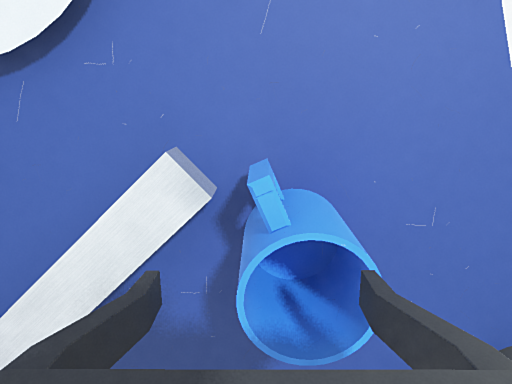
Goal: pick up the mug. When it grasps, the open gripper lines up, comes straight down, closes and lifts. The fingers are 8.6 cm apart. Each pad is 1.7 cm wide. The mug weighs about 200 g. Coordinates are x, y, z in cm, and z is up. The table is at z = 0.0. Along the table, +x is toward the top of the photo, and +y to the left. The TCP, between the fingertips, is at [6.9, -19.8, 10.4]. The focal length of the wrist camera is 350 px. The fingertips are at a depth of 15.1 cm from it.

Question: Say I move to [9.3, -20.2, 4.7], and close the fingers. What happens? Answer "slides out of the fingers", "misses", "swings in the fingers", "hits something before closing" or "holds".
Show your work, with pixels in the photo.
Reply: Open fingertips: [192, 199] and [342, 198]
Their height above the table: 4.7 cm
Way in: clear.
The fingers overlap it by 4.1 cm from their tips.
Width at the pads: 1.6 cm
Once gripped, the pads press on it head-on.
Weight: about 200 g
Center of mass: [295, 250], 3.3 cm horizontally from the middle of where it's gripped
The pads can hold that.
Answer: holds

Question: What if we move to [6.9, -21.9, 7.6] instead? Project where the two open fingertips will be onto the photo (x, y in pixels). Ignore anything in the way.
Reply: [216, 260] and [385, 260]

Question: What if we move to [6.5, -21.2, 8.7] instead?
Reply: [199, 278] and [377, 278]

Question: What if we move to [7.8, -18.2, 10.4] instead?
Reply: [121, 267] and [322, 267]

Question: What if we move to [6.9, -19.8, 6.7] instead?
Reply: [179, 252] and [340, 252]

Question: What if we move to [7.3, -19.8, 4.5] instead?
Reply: [187, 230] and [332, 230]

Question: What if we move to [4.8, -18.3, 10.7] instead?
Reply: [128, 334] and [323, 334]

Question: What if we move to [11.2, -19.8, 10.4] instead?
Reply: [154, 192] and [367, 191]
